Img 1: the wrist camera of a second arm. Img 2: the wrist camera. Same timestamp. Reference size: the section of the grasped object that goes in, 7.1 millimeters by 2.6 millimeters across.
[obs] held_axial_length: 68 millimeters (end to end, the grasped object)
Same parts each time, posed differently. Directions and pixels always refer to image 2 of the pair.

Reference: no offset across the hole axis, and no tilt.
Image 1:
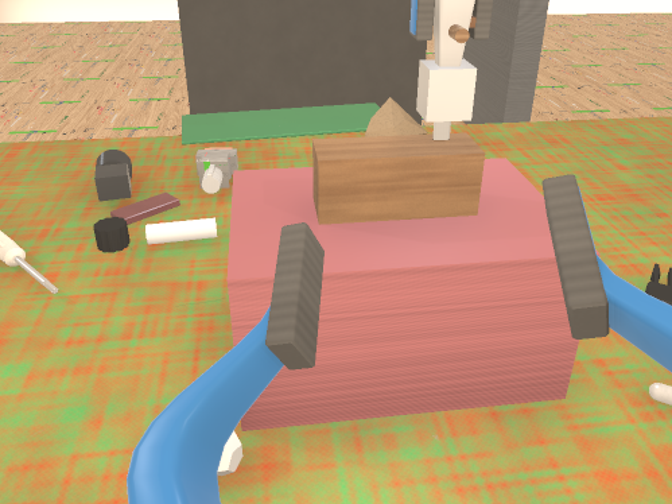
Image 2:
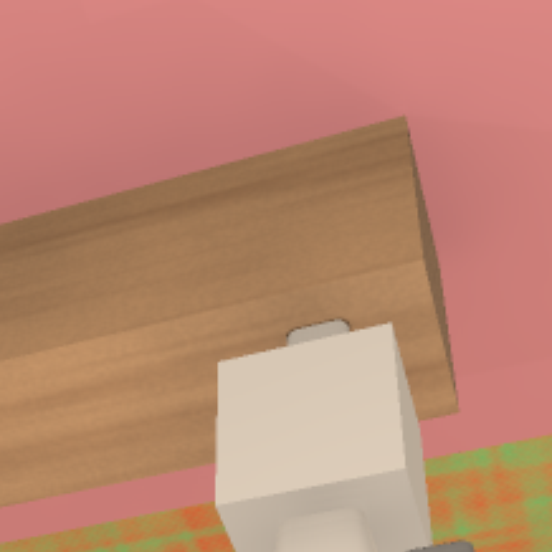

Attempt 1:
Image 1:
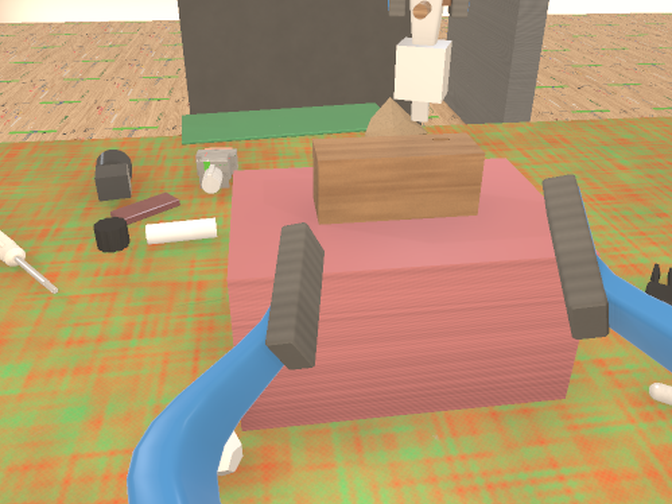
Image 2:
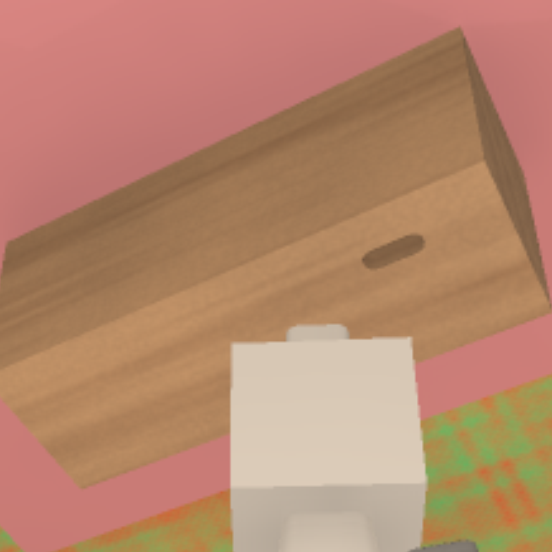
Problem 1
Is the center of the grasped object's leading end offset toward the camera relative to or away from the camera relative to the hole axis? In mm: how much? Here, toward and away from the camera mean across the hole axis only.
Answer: 3 mm away
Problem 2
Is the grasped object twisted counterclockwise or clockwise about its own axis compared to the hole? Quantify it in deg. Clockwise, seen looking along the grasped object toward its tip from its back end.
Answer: 25° clockwise
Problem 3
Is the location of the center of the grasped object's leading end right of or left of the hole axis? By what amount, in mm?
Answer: 9 mm left
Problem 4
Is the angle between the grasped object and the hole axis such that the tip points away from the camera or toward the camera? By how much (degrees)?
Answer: 0°
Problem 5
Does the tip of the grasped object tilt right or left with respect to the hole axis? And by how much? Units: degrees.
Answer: 0°
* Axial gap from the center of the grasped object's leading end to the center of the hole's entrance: 9 mm
